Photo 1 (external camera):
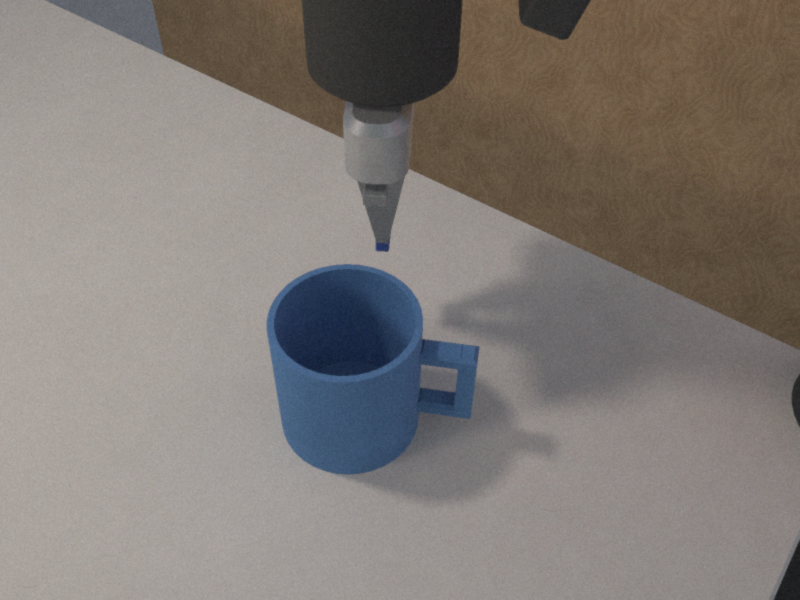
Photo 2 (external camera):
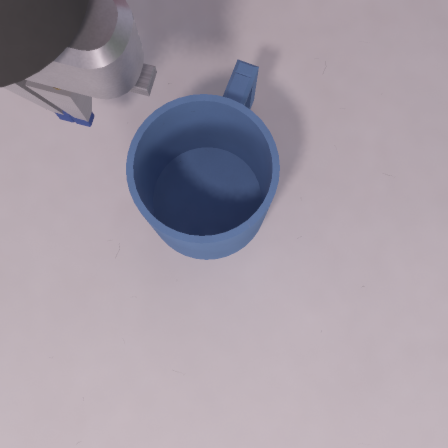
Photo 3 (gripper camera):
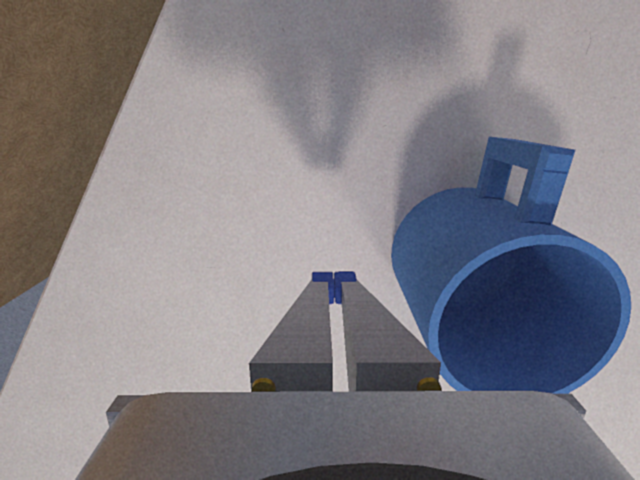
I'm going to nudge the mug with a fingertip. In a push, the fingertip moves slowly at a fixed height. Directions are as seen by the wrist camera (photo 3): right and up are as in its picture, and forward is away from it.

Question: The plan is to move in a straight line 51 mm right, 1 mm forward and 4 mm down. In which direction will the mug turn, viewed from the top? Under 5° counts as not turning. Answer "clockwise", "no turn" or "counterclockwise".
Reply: no turn
